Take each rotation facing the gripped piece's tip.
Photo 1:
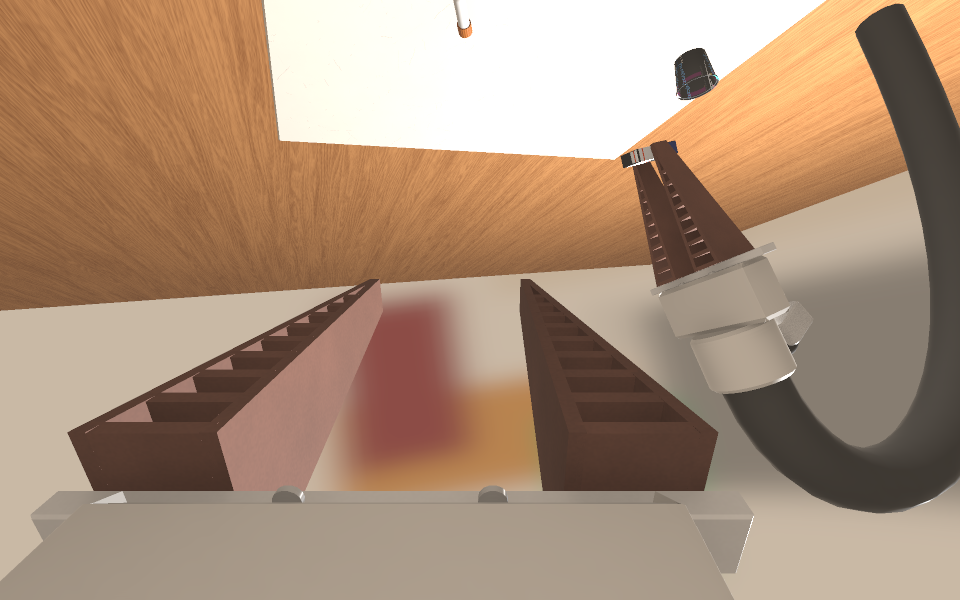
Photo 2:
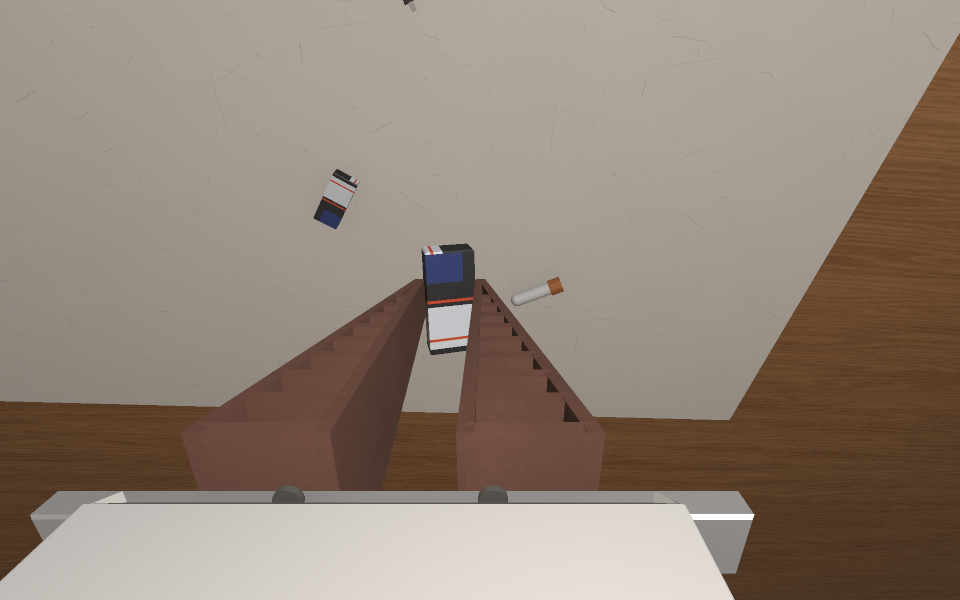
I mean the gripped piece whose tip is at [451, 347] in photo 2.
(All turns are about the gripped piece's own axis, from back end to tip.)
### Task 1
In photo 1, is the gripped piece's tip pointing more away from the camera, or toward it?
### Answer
Toward
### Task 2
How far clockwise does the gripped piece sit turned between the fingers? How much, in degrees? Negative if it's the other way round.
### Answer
15
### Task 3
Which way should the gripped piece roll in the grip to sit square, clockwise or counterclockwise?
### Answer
Counterclockwise
